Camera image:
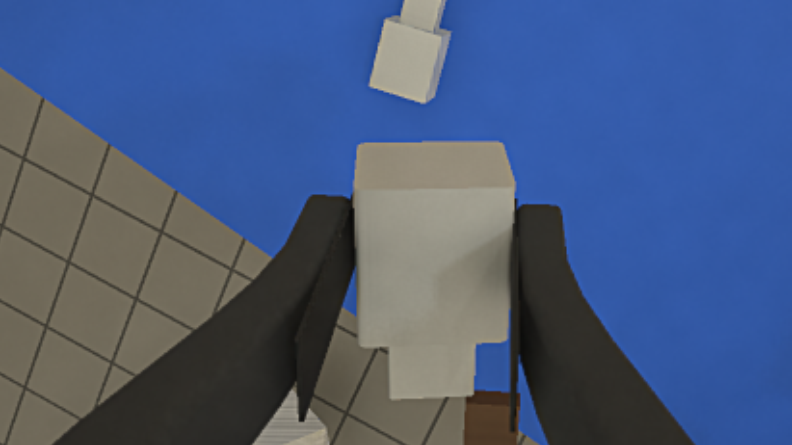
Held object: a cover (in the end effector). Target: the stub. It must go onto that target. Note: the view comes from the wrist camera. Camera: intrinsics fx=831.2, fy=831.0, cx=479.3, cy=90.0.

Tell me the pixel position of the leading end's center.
(430, 381)

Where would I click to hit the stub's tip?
(492, 397)

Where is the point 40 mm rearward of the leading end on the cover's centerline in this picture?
(432, 189)

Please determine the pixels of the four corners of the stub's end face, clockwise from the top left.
(466, 389), (519, 392), (520, 406), (465, 403)

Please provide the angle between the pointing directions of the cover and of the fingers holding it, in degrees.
90°

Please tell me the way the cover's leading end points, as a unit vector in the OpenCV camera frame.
[-0.03, 0.94, 0.34]

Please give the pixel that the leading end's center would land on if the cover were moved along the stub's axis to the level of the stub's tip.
(430, 388)

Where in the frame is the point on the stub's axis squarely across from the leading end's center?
(493, 391)

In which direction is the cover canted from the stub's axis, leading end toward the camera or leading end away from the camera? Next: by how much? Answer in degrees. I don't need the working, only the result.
away, 2°

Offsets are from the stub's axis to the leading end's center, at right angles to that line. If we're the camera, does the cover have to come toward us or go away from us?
toward us

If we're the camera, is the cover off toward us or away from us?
away from us

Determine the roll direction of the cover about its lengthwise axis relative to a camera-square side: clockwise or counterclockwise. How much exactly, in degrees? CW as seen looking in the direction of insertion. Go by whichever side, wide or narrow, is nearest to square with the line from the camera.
counterclockwise, 3°

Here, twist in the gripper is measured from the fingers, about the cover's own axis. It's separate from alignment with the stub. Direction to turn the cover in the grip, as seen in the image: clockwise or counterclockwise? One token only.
clockwise

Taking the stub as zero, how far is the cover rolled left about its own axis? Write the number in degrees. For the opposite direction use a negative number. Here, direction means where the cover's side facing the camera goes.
-8
